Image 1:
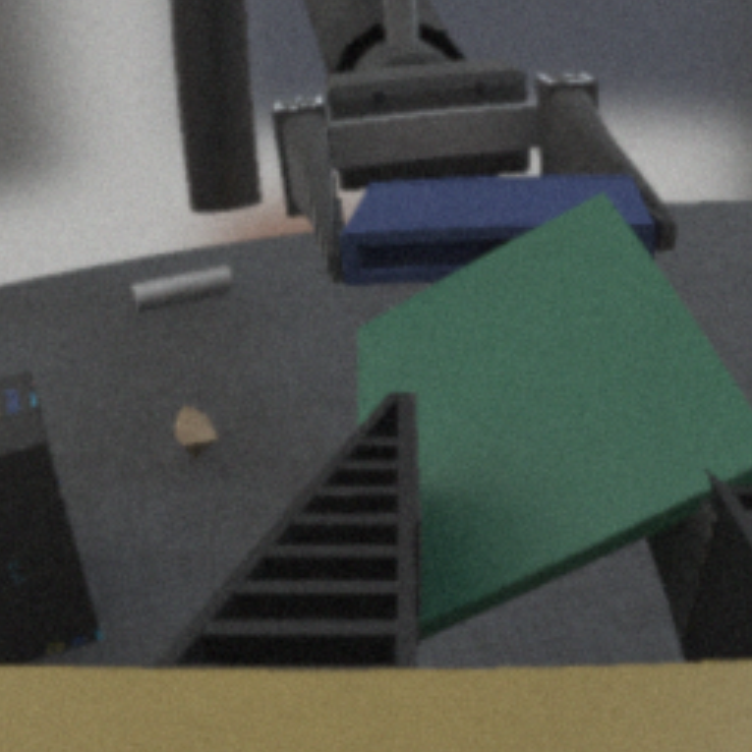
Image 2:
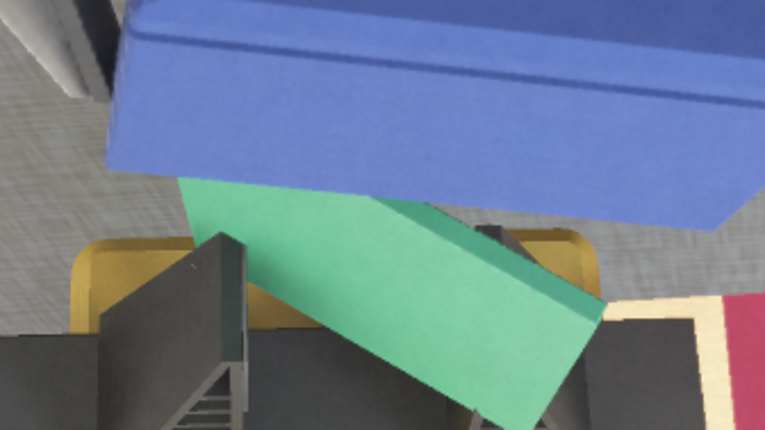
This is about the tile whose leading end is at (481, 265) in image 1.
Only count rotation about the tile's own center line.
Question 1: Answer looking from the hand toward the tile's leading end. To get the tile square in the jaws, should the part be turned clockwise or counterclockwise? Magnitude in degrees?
31.7° clockwise
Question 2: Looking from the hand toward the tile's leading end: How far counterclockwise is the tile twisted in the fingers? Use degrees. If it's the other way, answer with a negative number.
31.7
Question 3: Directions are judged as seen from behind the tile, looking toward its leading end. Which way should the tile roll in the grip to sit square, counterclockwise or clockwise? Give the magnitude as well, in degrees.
31.7° clockwise
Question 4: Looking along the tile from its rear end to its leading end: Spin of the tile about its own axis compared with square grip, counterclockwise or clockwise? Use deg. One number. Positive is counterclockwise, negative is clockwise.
31.7
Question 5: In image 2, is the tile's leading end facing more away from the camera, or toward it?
Toward
